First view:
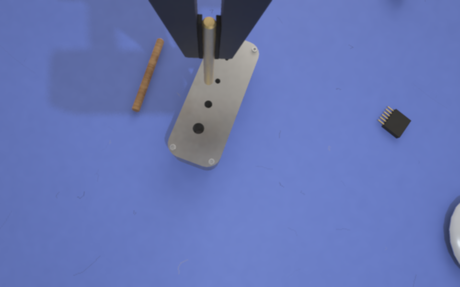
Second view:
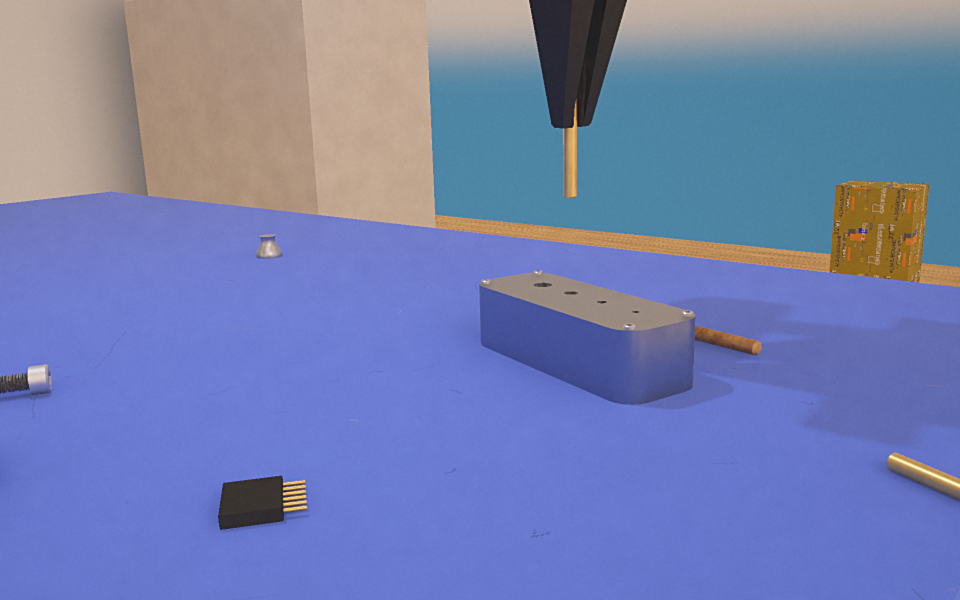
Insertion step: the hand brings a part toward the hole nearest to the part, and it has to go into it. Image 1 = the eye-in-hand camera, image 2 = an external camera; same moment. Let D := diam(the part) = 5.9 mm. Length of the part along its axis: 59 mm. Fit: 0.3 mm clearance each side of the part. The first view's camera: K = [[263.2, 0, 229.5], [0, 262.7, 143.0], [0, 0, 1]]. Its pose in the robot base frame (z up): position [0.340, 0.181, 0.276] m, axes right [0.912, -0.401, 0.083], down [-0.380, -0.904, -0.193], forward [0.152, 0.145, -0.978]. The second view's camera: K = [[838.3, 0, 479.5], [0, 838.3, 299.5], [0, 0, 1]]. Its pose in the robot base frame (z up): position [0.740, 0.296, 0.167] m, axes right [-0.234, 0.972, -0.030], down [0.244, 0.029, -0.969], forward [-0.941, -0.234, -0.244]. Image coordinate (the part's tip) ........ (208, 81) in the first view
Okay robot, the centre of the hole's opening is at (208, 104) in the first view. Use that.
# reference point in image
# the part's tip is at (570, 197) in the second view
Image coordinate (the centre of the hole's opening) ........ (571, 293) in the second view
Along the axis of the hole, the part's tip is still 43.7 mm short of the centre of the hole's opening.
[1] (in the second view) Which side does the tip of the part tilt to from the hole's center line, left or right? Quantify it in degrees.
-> 0.0°

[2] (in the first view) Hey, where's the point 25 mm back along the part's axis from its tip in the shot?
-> (208, 61)

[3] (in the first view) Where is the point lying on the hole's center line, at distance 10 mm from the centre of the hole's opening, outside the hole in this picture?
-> (208, 99)

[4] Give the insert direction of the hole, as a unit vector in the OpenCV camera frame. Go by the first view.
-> [-0.08, 0.19, 0.98]

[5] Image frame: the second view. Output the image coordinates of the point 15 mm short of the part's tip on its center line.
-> (570, 163)

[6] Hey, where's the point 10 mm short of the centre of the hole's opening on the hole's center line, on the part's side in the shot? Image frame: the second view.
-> (570, 271)

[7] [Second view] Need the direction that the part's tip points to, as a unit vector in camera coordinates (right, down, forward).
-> [0.03, 0.97, 0.24]

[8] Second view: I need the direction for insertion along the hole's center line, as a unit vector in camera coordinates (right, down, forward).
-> [0.03, 0.97, 0.24]

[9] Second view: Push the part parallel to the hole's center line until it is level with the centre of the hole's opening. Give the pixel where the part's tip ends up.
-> (570, 293)

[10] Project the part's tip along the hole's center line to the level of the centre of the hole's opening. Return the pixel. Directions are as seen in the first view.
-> (208, 104)

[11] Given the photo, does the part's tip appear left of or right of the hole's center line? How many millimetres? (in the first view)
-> 0 mm
